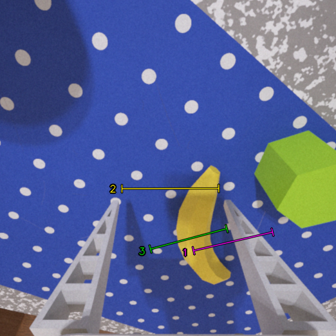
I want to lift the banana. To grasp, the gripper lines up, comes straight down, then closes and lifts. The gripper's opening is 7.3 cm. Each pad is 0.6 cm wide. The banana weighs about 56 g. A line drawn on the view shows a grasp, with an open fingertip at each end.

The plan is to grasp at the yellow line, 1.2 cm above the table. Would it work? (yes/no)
no
